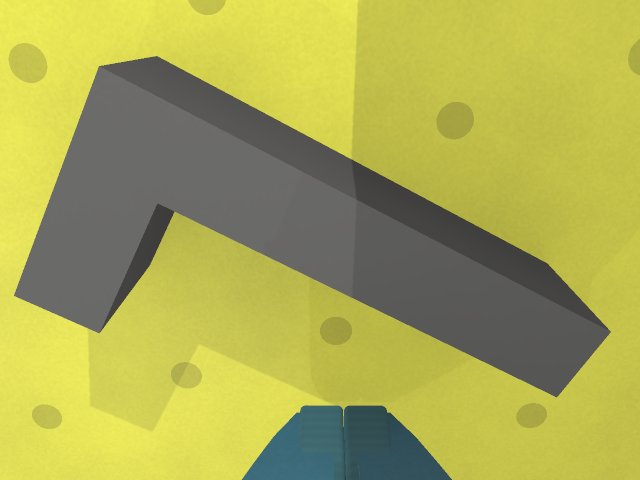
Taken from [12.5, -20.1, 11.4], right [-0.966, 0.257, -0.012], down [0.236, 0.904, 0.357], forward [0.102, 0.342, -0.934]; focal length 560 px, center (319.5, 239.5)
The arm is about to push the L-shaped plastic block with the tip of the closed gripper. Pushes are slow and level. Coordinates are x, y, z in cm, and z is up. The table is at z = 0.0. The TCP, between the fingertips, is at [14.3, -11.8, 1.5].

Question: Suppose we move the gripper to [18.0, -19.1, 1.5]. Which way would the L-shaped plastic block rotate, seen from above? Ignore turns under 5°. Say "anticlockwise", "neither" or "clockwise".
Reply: clockwise
